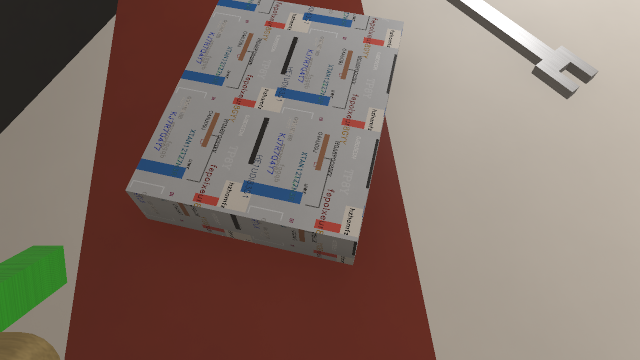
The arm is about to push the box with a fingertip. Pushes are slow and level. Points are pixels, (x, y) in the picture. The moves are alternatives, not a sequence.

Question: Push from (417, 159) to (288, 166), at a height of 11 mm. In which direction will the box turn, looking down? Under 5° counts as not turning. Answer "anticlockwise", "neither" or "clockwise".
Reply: clockwise

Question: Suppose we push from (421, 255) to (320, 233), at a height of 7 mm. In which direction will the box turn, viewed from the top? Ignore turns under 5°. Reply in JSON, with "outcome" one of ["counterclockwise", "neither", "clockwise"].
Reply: {"outcome": "clockwise"}

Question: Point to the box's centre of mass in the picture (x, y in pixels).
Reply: (281, 115)
